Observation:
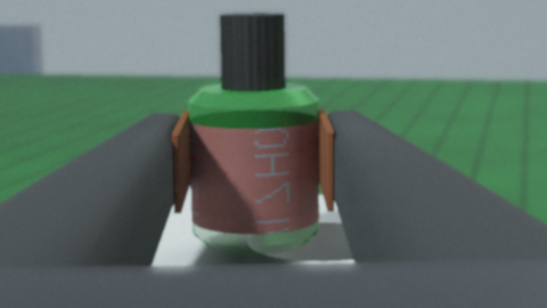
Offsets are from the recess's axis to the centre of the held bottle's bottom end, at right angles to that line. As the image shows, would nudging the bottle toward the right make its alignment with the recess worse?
No

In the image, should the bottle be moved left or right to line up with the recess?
Right

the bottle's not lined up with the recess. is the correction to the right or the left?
to the right

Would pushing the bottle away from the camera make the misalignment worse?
No

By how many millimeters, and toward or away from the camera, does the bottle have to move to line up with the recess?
6.8 mm away from the camera.

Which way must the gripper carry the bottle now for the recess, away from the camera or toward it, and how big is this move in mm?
Away from the camera, 6.8 mm.
